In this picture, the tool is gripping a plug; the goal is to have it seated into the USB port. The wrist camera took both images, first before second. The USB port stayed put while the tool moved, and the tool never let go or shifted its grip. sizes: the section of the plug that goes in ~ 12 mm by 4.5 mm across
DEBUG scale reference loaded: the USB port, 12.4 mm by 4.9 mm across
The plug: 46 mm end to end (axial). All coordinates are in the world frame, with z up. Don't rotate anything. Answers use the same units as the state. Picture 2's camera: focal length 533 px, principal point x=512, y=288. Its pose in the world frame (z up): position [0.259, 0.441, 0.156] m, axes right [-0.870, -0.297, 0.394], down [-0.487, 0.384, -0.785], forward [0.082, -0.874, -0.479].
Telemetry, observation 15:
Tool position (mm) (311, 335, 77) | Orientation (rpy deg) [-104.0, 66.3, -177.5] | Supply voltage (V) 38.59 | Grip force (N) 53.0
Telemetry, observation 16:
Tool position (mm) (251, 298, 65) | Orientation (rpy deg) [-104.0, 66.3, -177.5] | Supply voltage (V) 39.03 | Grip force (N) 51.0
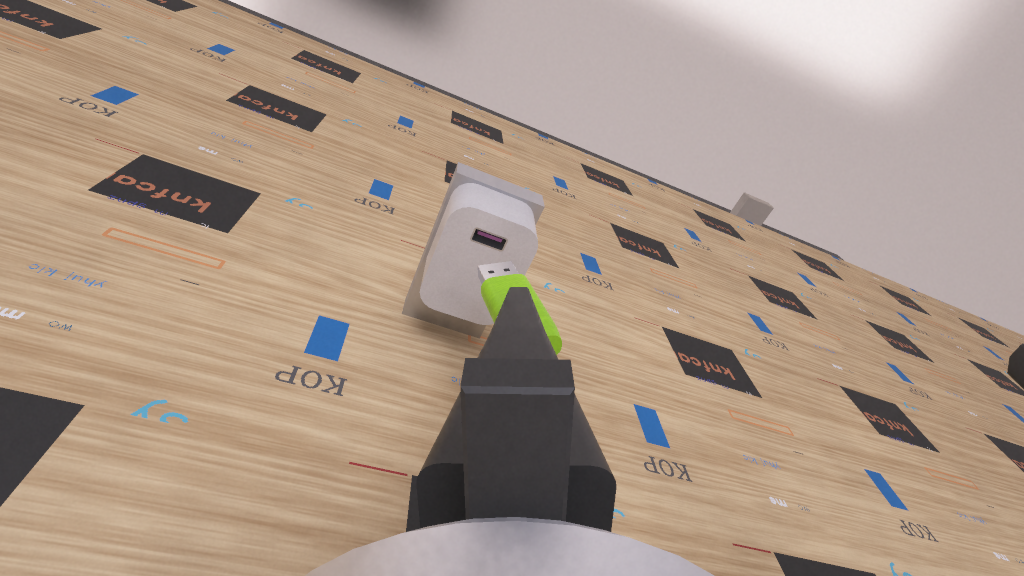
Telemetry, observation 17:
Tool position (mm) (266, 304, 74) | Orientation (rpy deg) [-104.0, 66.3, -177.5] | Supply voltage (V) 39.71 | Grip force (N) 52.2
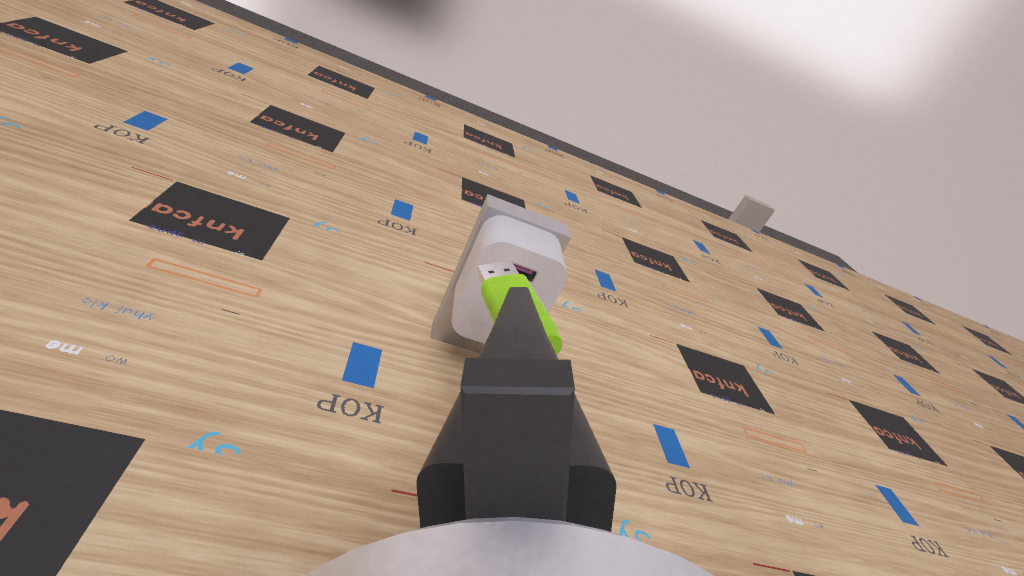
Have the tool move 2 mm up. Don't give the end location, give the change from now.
(0, 0, 2)
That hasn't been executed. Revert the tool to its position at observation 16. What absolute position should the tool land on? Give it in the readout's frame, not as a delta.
(251, 298, 65)
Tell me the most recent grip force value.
52.2 N
